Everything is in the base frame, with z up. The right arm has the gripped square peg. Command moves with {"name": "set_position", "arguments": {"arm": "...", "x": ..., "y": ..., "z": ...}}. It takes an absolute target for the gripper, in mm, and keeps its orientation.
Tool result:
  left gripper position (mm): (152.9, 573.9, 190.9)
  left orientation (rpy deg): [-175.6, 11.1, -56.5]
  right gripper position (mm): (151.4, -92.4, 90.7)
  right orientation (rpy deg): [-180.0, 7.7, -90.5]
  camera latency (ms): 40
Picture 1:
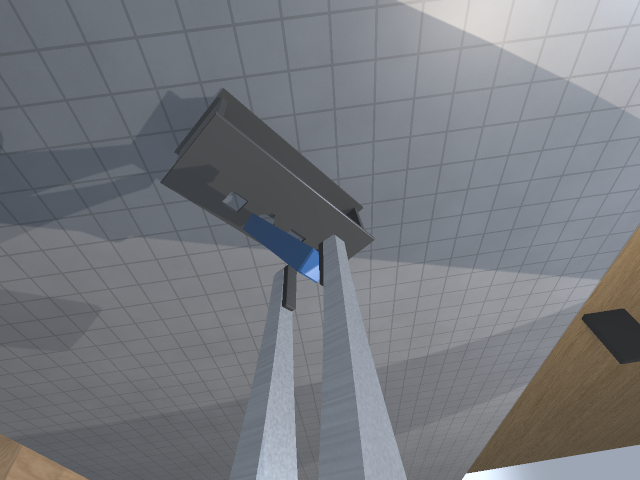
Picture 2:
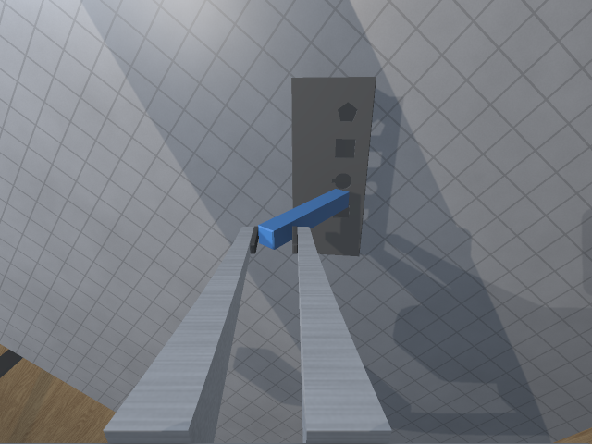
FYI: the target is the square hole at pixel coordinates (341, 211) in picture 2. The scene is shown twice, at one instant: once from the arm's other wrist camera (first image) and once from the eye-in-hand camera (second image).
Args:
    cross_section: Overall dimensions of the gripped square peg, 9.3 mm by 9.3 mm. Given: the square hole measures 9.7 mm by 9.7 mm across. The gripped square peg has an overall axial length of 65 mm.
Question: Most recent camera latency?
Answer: 40 ms

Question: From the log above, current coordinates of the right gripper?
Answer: (151.4, -92.4, 90.7)
